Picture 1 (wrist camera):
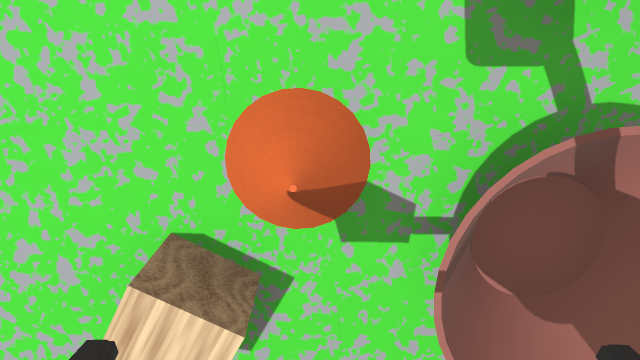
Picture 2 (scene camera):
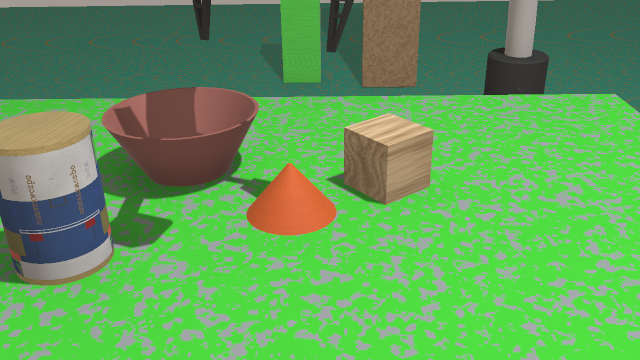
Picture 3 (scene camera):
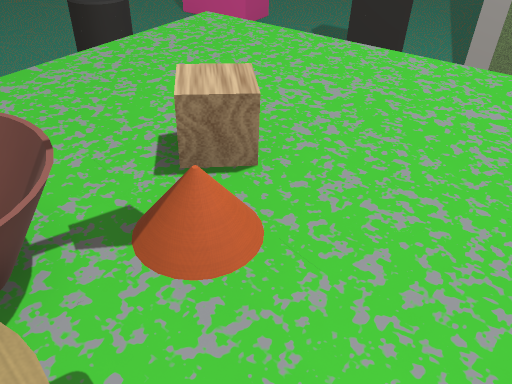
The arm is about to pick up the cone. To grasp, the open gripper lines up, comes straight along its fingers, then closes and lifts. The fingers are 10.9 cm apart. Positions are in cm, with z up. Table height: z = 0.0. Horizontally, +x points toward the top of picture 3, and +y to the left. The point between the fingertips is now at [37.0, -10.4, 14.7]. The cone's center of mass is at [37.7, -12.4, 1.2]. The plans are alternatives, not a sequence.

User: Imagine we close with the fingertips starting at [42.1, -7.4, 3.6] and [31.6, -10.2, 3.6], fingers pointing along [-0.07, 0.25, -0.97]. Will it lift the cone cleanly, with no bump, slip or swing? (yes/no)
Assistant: no

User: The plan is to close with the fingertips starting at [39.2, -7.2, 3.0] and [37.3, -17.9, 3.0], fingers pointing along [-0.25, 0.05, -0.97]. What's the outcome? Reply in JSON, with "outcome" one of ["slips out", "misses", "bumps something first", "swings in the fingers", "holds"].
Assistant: {"outcome": "slips out"}

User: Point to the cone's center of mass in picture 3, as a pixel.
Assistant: [197, 216]

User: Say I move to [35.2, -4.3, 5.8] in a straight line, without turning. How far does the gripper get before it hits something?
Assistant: All the way

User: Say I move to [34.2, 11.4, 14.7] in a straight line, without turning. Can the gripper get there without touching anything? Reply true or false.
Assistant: true
